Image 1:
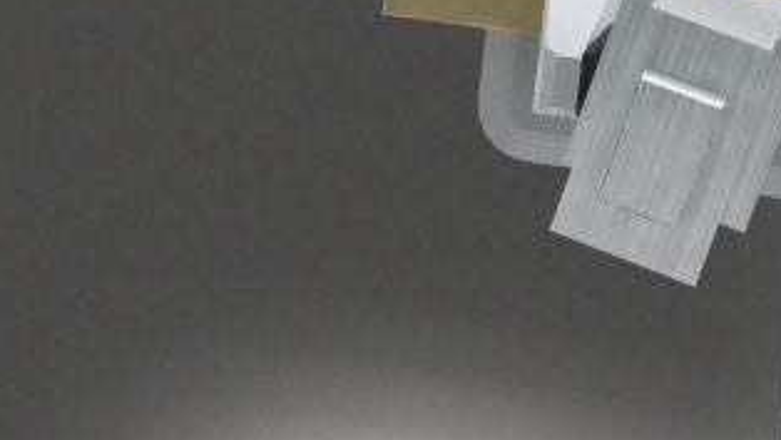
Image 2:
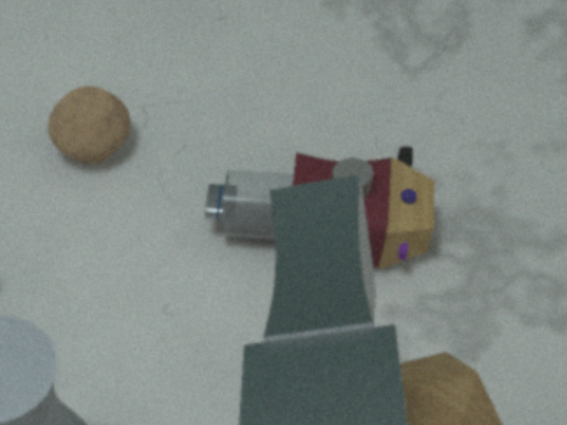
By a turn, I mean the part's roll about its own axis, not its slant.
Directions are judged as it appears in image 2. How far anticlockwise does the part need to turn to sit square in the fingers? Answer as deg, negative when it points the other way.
-13
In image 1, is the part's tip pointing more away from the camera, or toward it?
Toward
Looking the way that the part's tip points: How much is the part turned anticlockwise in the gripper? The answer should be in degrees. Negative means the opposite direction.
13
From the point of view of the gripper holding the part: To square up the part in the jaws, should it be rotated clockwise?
Yes
